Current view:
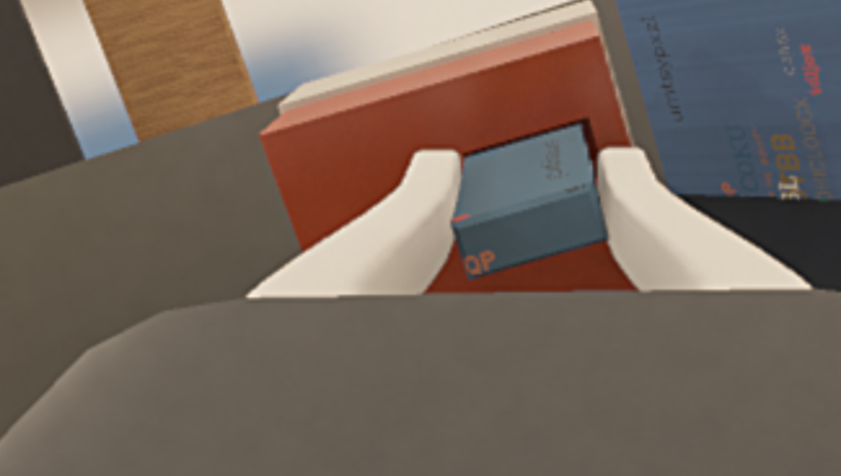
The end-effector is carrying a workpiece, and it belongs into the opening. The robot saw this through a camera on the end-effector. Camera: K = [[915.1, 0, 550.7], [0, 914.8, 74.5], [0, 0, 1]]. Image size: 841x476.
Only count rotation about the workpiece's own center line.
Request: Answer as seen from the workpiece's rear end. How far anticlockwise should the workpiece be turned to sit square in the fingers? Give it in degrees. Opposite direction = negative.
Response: -16
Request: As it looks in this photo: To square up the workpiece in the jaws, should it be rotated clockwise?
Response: yes
